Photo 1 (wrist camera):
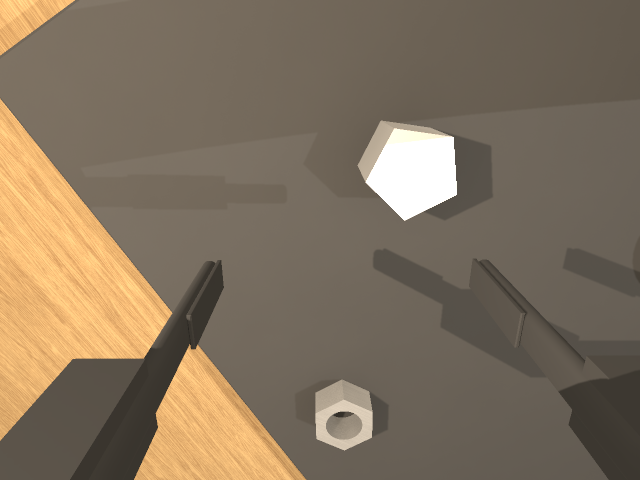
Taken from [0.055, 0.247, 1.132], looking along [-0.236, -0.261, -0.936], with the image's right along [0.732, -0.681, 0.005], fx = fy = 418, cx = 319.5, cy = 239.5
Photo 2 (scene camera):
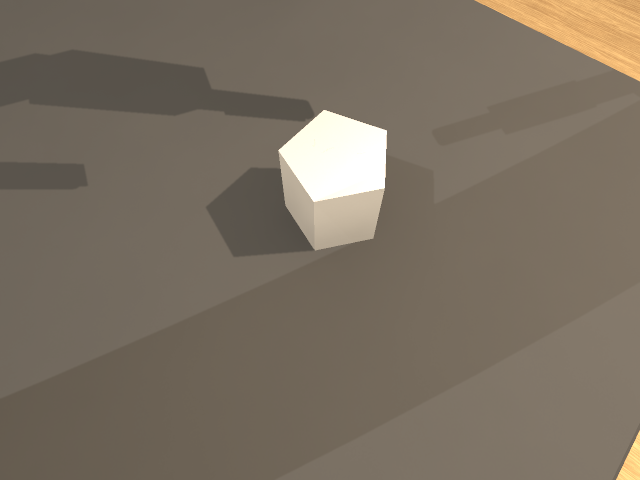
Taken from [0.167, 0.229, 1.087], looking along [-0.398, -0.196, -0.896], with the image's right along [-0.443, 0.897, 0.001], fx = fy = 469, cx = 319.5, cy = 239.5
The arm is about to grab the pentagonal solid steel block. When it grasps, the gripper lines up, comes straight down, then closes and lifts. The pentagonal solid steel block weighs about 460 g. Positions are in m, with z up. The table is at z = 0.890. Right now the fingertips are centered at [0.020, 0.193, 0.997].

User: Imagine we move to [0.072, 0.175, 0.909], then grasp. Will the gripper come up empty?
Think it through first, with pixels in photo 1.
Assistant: Open fingertips: [349, 164] and [513, 164]
Their height above the table: 0.019 m
Way in: clear.
The fingers overlap it by 0.025 m from their tips.
Width at the pads: 0.044 m
Once gripped, the pads press on it about 5° from head-on.
Weight: about 460 g
Center of mass: [405, 165], 0.002 m horizontally from the middle of where it's gripped
The pads can hold that.
Answer: No.

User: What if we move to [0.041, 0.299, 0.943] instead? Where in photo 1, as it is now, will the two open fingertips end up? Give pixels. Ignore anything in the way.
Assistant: [93, 7] and [313, 6]

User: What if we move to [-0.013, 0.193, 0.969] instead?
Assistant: [186, 292] and [388, 291]

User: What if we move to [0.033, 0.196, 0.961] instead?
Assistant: [257, 213] and [462, 212]

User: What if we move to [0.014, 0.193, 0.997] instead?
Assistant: [211, 284] and [456, 282]
